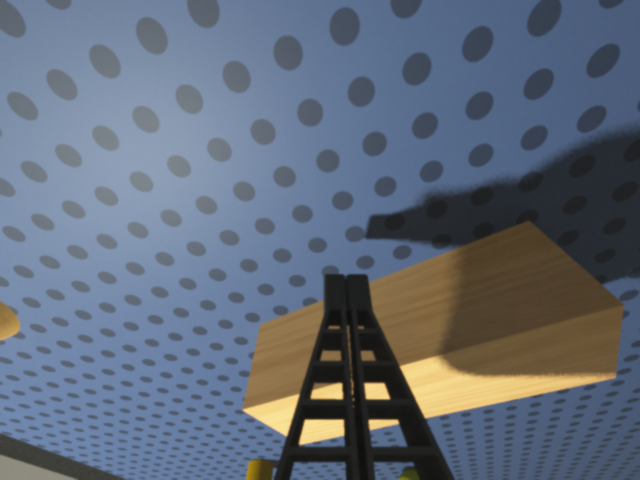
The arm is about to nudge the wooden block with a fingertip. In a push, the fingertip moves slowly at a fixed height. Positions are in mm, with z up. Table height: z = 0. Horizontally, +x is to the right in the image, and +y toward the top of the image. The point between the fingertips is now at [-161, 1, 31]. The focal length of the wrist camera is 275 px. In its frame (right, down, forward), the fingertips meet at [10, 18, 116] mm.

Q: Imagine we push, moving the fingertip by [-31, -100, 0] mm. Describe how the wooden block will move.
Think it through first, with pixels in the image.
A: The push goes from [344, 283] to [288, 394].
In the image, it goes mostly down.
The center of mass is at [401, 345]. Projected to the push's height, it's at [403, 354].
The push's line passes left of the center of mass.
Pushing down, left of the center of mass, turns it counterclockwise.
Answer: It slides, and turns counterclockwise by about 25° (seen from above).

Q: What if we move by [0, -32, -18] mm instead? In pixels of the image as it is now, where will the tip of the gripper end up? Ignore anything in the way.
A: [339, 300]

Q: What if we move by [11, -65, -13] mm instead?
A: [355, 343]
